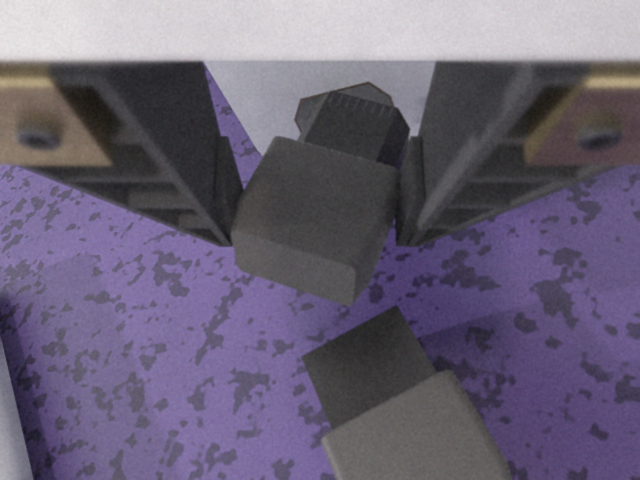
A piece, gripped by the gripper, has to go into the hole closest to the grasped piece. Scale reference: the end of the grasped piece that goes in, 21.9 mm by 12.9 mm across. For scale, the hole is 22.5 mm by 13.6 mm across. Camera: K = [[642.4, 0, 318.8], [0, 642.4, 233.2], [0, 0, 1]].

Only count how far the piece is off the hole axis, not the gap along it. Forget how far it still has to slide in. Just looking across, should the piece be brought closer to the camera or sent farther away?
farther away
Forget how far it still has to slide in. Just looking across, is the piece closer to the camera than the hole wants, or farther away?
closer
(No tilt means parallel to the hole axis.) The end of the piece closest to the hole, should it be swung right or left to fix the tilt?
It should be swung left.
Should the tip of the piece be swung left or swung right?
It should be swung left.
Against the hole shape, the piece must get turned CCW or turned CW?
CCW
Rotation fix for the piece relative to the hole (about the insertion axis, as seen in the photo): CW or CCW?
CCW
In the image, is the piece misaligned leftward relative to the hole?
No
